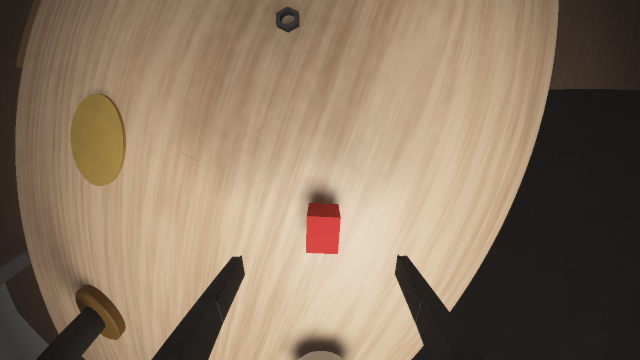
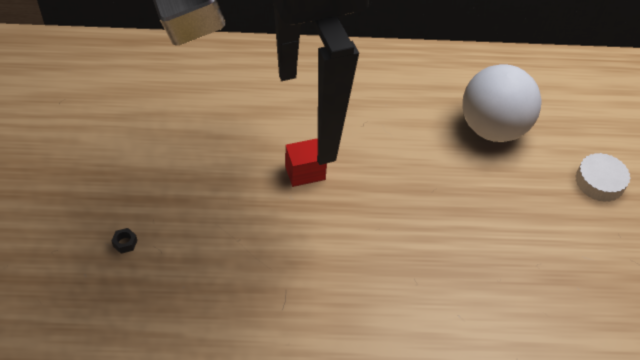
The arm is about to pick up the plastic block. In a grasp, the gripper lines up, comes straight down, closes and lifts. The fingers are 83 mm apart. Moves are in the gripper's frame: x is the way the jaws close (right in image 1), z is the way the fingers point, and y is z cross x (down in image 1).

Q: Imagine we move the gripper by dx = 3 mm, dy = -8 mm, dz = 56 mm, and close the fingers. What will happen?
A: It's held firmly, and lifts cleanly.

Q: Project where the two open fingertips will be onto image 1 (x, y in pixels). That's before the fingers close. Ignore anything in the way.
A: (266, 214) and (380, 213)

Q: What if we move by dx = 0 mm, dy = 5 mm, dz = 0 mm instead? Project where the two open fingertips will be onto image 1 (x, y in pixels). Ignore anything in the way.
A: (244, 272) and (394, 272)

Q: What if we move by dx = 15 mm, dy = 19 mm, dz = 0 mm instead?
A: (273, 293) and (416, 288)

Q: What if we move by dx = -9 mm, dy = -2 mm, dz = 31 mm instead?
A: (243, 236) and (370, 237)

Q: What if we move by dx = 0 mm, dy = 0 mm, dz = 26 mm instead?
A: (254, 243) and (385, 242)

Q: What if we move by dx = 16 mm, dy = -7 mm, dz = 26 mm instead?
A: (277, 234) and (410, 231)

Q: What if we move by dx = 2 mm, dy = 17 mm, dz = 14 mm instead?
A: (257, 275) and (390, 274)

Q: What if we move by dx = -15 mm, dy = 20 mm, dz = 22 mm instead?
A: (235, 272) and (361, 274)
